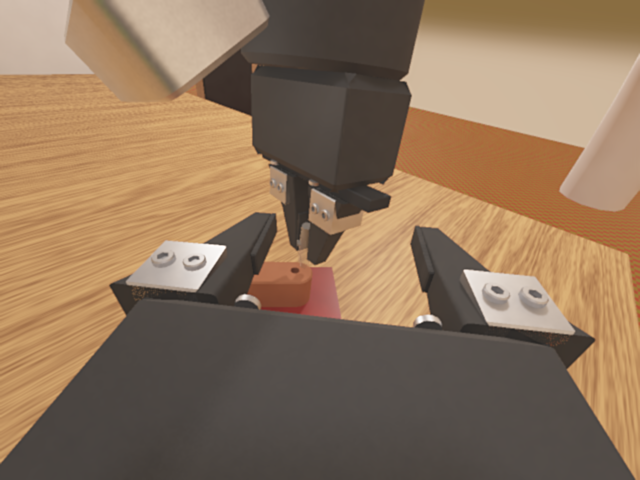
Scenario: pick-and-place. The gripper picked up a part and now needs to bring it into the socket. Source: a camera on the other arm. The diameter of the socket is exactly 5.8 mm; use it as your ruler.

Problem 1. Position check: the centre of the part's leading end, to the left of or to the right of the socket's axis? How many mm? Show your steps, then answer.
Tip at [304, 265], socket at [295, 270]
Gap along the axis ≈ 4.5 mm
Pushed straight in, it lands at [303, 270]
Its miss has a component of 8.6 px right
Scale that way ≈ 1.58 px/mm
Offset = 8.6 / 1.58 = 5.4 mm
Final answer: Right, 5.4 mm
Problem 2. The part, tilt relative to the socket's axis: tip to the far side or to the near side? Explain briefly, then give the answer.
Tip at [304, 265]
30 mm back along its center line: [306, 229]
If it were straight, that would be at [307, 225]
The difference has a component of 3.5 px to the near side
At about 0.99 px/mm, that's 3.5 / 0.99 = 3.5 mm
Its back end leans asin(3.5 / 30) = 7° that way, so its tip points to the far side
Final answer: Far side
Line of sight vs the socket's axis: 47 degrees
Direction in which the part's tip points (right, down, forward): [-0.09, 0.73, 0.68]
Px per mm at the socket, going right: 1.6
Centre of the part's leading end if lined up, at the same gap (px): [295, 265]
